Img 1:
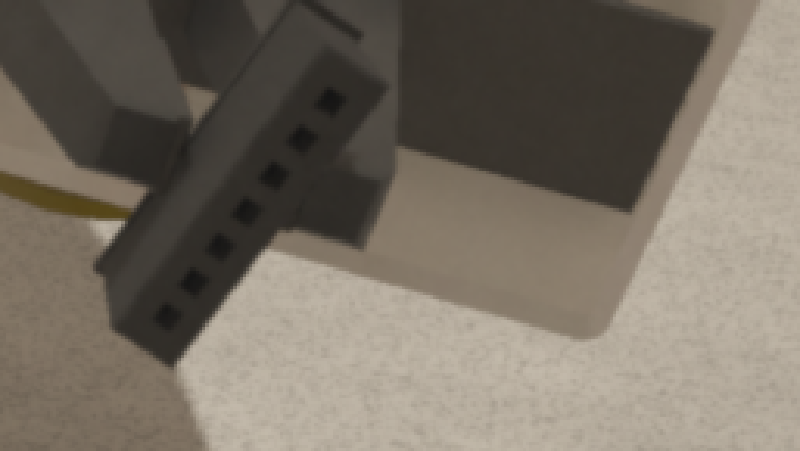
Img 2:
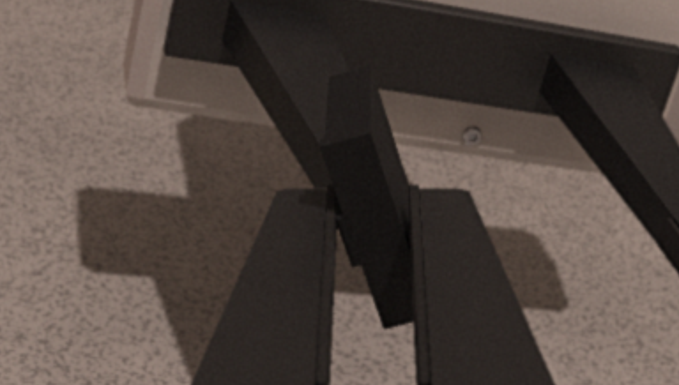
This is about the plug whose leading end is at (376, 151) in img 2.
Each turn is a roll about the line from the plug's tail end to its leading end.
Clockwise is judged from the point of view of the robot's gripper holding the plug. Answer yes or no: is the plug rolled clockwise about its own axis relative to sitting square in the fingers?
No
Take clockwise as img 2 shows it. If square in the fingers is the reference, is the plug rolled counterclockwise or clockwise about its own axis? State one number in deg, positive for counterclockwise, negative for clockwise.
17
